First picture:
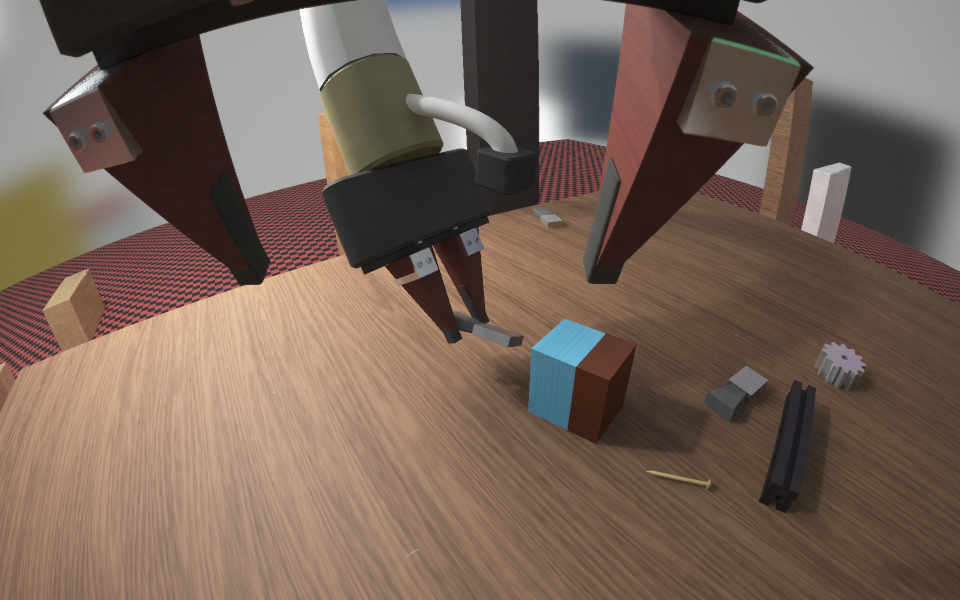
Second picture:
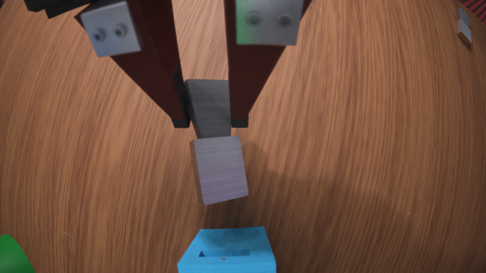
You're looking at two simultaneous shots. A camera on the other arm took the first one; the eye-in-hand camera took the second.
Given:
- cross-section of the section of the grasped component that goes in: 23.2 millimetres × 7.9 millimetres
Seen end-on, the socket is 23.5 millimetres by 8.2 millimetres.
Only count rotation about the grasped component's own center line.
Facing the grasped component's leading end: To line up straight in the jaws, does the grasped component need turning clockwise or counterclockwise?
Counterclockwise

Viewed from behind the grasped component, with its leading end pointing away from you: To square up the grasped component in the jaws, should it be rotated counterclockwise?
No

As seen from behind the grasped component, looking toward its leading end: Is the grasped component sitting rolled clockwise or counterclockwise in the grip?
Counterclockwise

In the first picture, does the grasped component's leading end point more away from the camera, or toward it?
Toward

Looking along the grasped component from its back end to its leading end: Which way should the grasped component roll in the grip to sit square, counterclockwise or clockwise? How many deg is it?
Clockwise, 30 degrees
